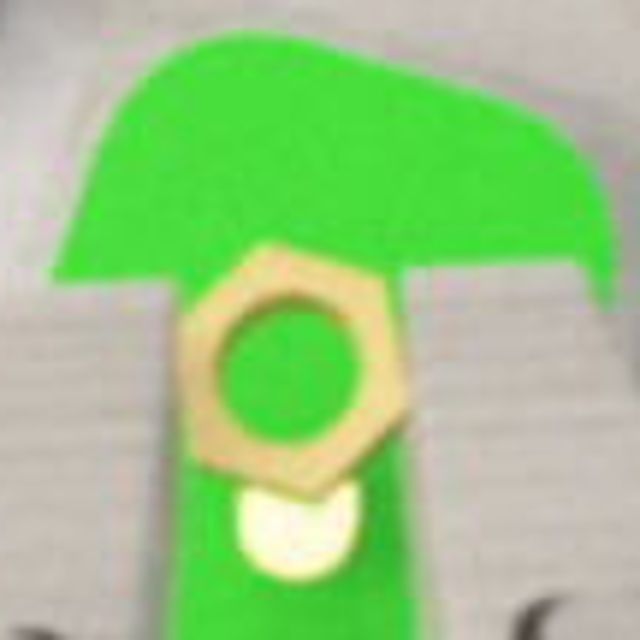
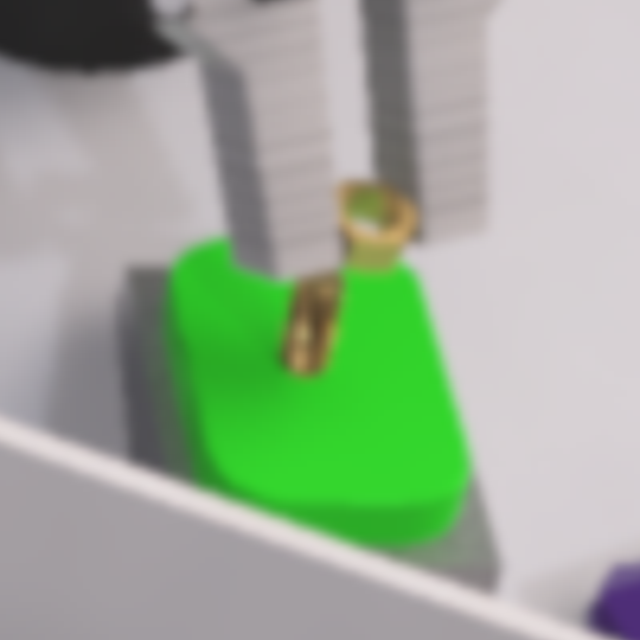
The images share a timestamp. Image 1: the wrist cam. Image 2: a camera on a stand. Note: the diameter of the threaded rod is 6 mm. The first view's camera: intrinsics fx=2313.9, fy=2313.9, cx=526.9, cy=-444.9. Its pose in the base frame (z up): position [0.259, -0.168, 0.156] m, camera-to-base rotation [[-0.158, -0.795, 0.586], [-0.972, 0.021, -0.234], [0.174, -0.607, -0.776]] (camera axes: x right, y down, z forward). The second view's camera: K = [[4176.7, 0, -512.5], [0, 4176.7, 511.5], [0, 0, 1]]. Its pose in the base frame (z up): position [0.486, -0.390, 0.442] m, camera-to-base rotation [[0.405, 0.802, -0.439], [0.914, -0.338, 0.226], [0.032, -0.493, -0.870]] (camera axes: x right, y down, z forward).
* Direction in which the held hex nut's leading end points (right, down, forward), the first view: [-0.05, 0.49, 0.87]
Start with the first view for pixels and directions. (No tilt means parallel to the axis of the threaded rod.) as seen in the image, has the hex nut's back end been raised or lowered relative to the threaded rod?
it's been raised.
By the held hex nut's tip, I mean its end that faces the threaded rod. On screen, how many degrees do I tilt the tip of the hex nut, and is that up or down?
8°, up
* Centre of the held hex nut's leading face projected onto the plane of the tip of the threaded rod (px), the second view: (346, 307)
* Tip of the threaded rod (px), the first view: (297, 514)
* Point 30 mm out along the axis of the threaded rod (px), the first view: (299, 538)
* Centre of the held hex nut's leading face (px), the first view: (293, 388)
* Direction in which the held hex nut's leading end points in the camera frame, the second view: [-0.12, 0.64, 0.76]
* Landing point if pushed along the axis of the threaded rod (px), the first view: (293, 392)
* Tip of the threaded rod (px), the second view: (321, 277)
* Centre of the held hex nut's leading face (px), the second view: (360, 242)
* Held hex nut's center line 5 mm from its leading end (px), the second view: (372, 211)
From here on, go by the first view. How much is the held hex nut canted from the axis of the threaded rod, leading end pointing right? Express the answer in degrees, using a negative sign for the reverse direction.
3
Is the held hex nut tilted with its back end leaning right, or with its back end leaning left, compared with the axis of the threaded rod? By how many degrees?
Left, 3°
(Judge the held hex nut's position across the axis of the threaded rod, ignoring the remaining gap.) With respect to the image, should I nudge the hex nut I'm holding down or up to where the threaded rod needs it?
down
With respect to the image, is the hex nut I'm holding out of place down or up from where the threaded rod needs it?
up
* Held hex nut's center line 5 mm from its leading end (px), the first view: (288, 368)
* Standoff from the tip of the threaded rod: 0.0097 m
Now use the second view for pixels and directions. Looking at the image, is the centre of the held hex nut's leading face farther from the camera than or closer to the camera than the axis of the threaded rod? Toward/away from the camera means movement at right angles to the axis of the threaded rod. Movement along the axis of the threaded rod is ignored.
Closer
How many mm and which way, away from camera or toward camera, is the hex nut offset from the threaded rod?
4.5 mm toward the camera.
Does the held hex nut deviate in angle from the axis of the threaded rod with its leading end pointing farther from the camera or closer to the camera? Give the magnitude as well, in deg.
Farther, 6°
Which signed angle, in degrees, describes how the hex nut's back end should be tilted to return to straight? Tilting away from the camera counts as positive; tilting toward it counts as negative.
+6°
